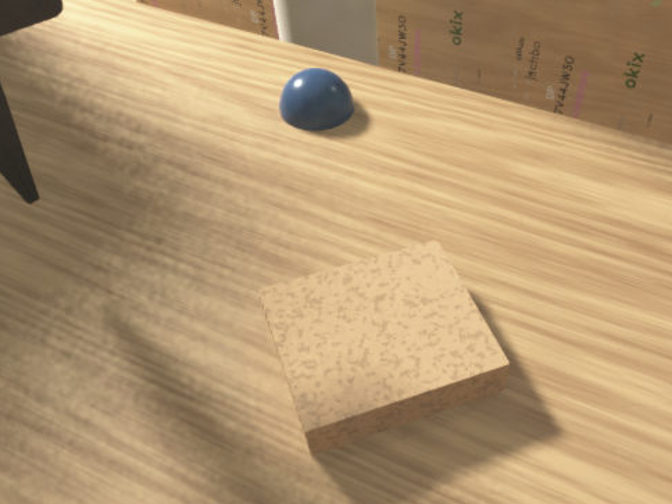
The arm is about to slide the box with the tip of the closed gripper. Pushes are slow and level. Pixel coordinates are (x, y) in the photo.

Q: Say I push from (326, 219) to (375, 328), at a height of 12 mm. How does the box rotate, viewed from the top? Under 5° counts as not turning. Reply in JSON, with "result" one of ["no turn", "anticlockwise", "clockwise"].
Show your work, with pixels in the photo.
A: In the photo, it goes mostly down.
The center of mass is at (379, 339).
The push's line passes through the center of mass.
Pushing down, through the center of mass, slides it with almost no turn.
Answer: {"result": "no turn"}
